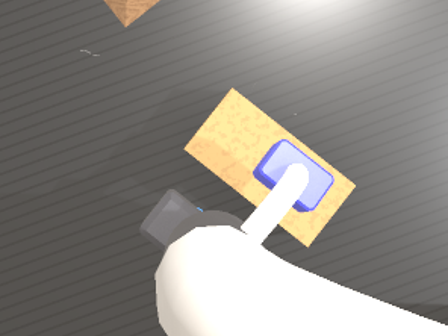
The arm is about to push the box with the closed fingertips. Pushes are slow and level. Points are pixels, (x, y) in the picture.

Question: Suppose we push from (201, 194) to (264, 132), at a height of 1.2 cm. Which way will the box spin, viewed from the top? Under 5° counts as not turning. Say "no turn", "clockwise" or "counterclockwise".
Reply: clockwise
